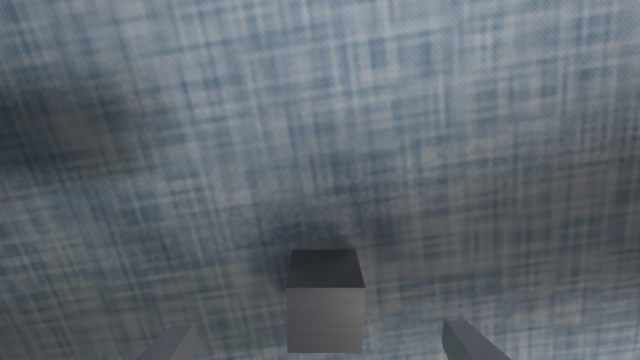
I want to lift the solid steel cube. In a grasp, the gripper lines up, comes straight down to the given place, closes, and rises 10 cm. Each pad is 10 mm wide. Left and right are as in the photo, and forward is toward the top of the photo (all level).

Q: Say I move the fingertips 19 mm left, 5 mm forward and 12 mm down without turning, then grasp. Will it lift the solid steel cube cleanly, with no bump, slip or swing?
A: Yes.
